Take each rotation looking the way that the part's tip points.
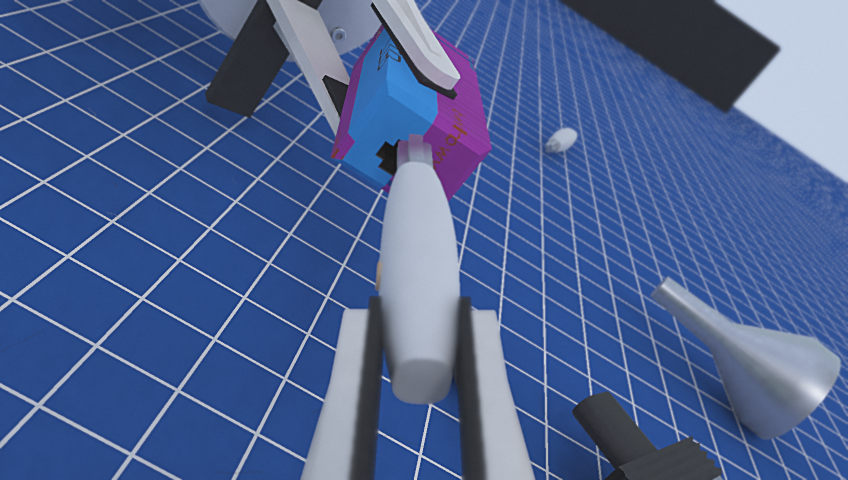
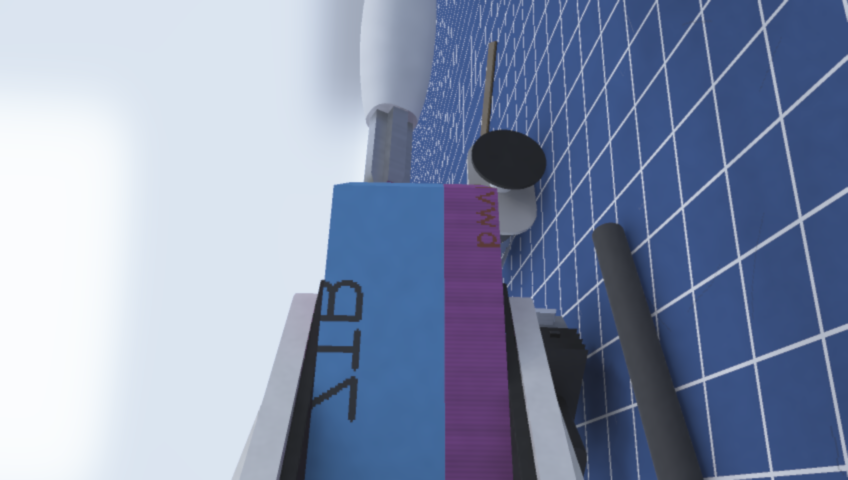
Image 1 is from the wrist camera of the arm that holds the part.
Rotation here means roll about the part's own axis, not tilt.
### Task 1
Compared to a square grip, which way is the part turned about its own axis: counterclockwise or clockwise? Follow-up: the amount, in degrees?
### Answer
7° clockwise
